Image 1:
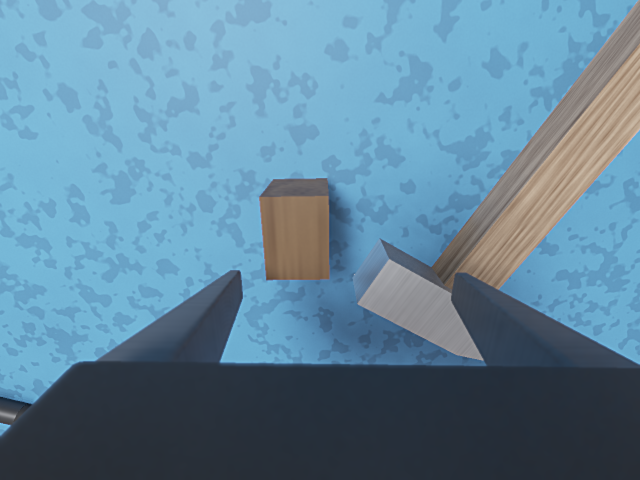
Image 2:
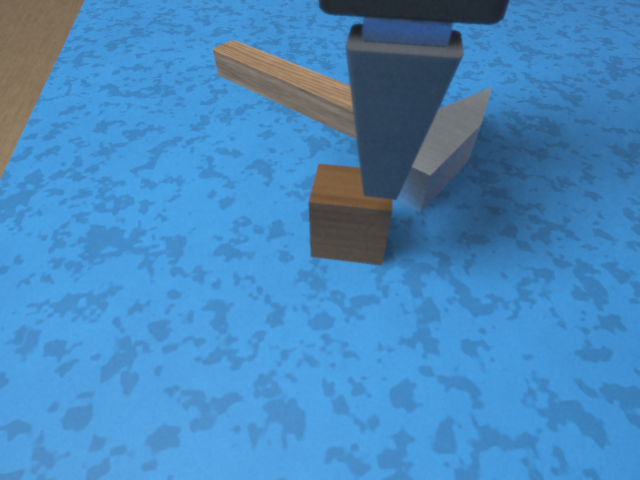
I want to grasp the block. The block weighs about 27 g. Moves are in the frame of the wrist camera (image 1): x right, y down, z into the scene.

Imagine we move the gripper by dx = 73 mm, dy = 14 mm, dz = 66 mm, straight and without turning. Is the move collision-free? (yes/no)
no

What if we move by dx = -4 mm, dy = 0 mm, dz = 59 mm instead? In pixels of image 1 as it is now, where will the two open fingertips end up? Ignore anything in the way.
(258, 270) and (403, 271)

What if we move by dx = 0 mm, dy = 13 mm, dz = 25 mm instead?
(254, 303) and (431, 306)

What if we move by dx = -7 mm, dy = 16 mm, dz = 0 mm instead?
(225, 323) and (436, 326)

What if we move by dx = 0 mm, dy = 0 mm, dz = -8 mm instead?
(236, 287) and (461, 289)
